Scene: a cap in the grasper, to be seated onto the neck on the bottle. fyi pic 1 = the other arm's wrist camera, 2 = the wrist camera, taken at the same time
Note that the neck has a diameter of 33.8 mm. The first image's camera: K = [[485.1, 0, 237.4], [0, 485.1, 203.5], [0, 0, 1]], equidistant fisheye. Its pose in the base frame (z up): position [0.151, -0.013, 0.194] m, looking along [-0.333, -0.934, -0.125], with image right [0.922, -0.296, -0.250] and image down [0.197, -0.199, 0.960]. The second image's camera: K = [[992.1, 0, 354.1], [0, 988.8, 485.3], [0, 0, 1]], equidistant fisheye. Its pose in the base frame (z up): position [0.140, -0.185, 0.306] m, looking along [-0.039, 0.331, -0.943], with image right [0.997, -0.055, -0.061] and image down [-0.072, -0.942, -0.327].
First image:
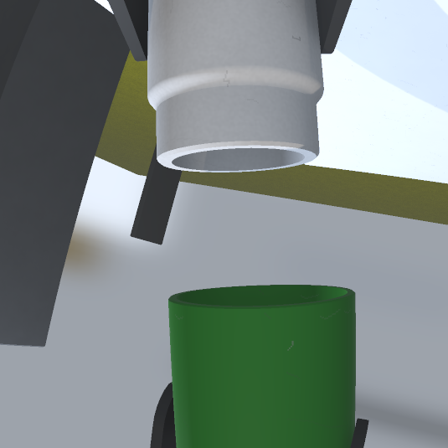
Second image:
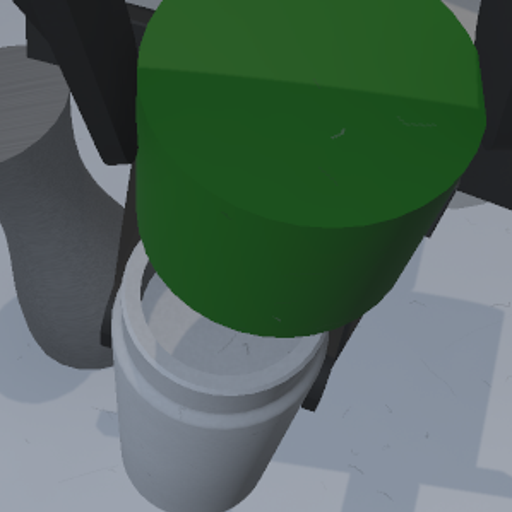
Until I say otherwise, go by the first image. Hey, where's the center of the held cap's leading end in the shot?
(261, 293)
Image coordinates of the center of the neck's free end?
(238, 160)
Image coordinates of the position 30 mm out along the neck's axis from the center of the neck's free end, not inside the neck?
(244, 305)
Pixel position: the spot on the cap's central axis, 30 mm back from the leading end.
(265, 432)
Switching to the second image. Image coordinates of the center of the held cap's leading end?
(277, 208)
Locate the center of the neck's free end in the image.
(228, 292)
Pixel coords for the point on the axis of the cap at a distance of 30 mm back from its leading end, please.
(314, 81)
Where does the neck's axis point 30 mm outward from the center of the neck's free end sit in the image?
(248, 204)
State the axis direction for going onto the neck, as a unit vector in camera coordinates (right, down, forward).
[-0.21, 0.20, 0.96]
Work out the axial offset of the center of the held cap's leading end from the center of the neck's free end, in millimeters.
27.5 mm
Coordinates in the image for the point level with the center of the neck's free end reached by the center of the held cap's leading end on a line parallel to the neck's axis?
(254, 287)
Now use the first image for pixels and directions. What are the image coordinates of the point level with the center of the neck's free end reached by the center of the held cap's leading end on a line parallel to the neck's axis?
(256, 158)
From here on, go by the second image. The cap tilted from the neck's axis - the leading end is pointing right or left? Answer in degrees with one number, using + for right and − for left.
+0.4
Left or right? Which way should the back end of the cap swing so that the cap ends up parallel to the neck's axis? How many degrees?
right, 0.4°
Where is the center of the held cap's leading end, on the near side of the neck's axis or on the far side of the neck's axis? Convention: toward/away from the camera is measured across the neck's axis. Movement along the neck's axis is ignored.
far side
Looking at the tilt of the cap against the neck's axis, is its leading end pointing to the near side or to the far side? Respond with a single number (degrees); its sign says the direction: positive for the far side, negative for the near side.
+0.2
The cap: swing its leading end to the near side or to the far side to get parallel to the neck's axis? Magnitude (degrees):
near side, 0.2°
